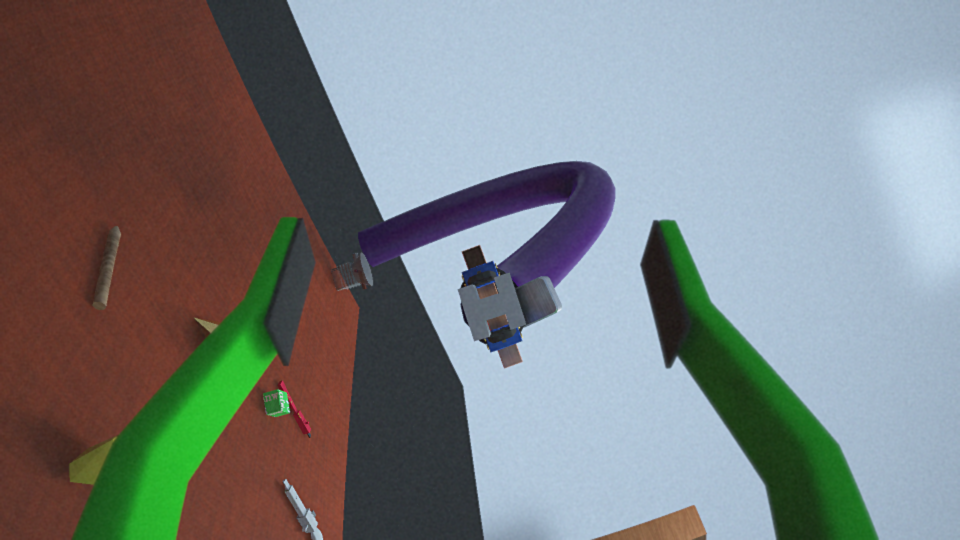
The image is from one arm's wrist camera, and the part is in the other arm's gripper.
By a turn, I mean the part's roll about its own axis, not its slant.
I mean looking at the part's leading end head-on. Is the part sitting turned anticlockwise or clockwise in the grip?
Clockwise
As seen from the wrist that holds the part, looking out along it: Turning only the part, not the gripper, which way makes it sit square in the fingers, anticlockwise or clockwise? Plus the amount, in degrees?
Clockwise, 2°
